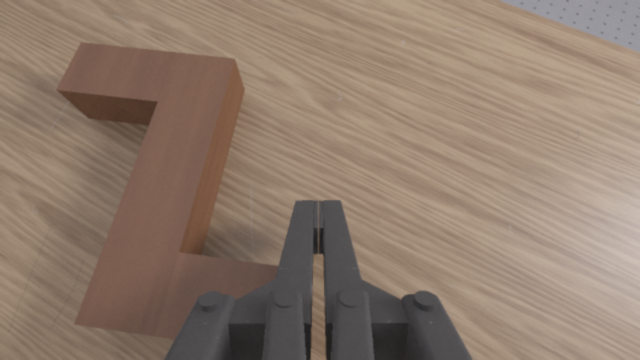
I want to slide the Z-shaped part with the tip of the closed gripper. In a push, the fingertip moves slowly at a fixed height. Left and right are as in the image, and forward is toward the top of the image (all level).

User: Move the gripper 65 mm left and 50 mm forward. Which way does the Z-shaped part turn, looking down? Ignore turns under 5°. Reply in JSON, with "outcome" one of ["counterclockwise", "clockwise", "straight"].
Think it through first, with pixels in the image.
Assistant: The push goes from (318, 212) to (163, 98).
In the image, it goes mostly left.
The center of mass is at (178, 180). Projected to the push's height, it's at (172, 174).
The push's line passes above the center of mass.
Pushing left, above the center of mass, turns it counterclockwise.
Answer: {"outcome": "counterclockwise"}
